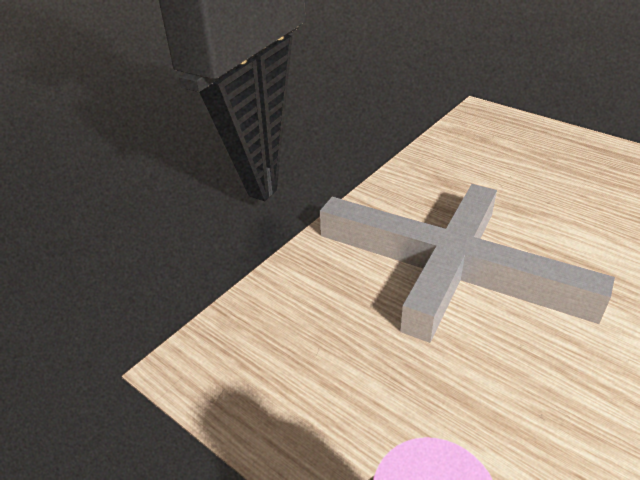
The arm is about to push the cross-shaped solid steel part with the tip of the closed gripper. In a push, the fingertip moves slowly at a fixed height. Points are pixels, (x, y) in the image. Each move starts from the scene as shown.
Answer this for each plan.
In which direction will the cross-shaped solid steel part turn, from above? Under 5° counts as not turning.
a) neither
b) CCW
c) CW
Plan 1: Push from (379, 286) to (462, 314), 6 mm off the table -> b
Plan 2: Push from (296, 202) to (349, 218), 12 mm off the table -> a
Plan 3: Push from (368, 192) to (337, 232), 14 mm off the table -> b
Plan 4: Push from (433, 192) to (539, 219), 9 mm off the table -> c
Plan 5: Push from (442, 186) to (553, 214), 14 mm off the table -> c
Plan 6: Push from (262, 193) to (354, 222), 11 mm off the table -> a
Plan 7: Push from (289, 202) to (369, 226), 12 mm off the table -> a
